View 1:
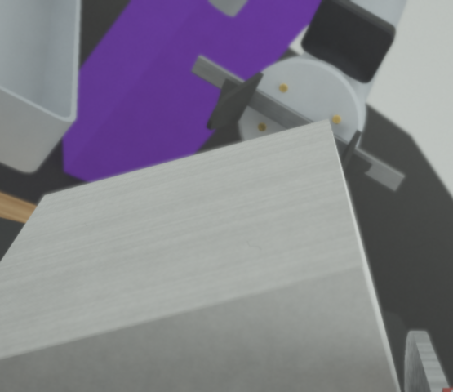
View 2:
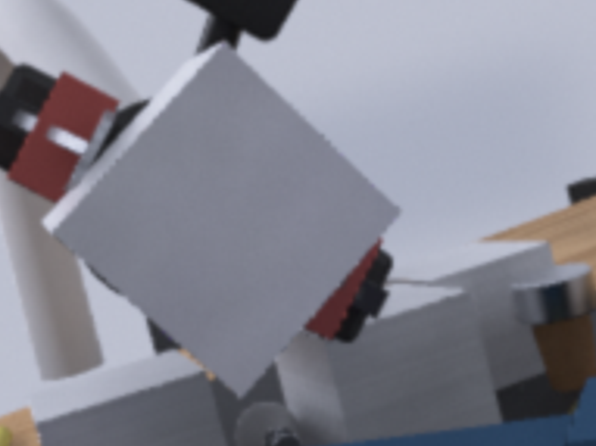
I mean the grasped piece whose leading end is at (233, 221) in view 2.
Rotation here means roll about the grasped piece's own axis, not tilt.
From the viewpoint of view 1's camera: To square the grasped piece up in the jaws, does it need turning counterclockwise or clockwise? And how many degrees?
Clockwise, 15 deg
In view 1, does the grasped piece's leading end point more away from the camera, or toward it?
Away
